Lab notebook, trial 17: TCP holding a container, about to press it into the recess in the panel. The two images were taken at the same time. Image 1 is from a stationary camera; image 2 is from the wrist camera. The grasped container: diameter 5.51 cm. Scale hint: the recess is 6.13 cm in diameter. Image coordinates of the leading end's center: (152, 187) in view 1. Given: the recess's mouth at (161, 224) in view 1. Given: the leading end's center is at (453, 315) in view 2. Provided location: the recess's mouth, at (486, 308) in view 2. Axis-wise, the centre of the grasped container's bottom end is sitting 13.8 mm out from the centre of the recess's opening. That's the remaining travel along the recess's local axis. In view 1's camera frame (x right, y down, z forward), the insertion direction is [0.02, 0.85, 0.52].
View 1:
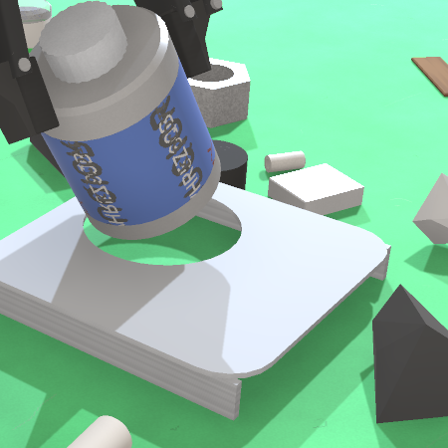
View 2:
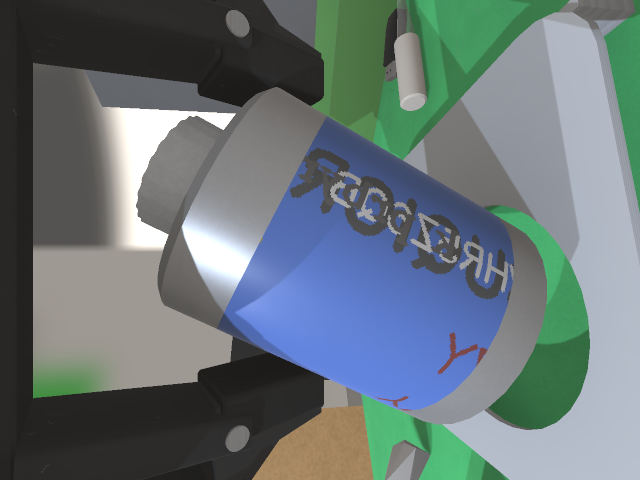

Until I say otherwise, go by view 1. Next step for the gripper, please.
Tilt the container's back end 20° right and 19° to the far side, pivoting on its leading end. Move the container 4.1 mm right and 4.0 mm to the near side. Then slide it straight in.
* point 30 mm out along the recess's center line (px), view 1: (164, 154)
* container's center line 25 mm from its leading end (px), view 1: (131, 142)
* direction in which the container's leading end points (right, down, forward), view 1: [0.38, 0.61, 0.69]
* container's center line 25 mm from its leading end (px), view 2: (375, 274)
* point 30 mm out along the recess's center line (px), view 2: (389, 311)
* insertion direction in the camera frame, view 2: [0.99, 0.00, 0.13]
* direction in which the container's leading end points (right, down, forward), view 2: [0.88, 0.46, 0.15]
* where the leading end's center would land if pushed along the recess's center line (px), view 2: (500, 313)
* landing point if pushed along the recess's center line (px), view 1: (151, 219)
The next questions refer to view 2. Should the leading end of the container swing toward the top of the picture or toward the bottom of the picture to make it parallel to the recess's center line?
up
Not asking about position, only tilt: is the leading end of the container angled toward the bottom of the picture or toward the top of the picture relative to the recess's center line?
down
